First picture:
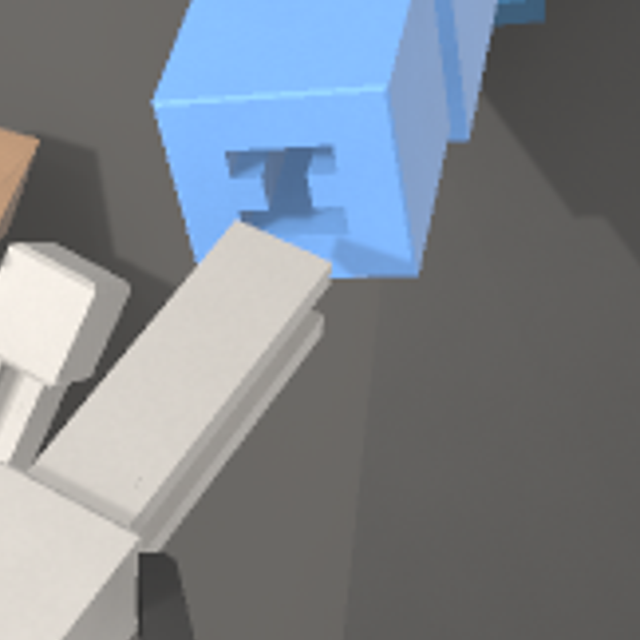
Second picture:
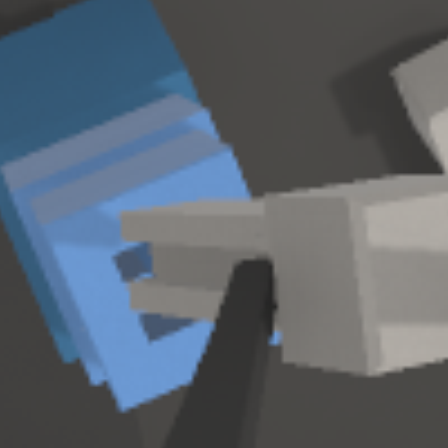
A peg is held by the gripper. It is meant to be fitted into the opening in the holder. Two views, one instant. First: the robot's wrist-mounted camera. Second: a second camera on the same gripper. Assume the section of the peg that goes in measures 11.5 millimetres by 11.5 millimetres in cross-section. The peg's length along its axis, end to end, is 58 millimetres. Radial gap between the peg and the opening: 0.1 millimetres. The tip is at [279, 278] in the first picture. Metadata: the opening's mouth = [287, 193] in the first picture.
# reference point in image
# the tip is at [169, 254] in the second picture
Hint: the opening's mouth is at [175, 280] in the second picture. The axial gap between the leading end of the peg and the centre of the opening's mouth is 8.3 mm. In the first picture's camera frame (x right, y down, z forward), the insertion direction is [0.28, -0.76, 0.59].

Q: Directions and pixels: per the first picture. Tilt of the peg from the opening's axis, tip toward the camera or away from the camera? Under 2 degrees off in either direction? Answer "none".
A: Toward
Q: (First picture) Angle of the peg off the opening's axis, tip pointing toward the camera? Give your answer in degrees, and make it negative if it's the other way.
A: 6.4
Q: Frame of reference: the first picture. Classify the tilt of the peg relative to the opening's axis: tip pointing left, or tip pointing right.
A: Right
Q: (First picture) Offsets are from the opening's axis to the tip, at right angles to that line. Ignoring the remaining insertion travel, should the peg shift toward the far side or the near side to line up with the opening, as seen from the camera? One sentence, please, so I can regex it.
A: It should shift toward the near side.
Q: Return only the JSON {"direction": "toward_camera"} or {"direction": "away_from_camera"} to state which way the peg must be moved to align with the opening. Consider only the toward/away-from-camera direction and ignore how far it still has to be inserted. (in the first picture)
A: {"direction": "toward_camera"}
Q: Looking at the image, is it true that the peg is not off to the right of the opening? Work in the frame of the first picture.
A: No
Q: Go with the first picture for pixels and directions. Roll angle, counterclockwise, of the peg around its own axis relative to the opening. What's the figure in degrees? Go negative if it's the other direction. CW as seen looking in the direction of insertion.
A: -16.7
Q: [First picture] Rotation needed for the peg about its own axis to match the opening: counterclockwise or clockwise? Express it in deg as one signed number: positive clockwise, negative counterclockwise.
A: -16.7
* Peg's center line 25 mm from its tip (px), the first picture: [155, 435]
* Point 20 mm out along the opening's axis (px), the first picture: [249, 320]
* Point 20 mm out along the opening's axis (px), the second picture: [198, 309]
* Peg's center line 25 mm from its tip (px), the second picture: [269, 261]
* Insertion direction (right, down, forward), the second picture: [-0.27, -0.02, 0.96]
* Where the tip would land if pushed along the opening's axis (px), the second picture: [160, 244]
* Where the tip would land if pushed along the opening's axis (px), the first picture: [293, 228]
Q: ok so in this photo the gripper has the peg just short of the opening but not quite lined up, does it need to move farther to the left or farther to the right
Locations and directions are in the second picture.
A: farther to the right
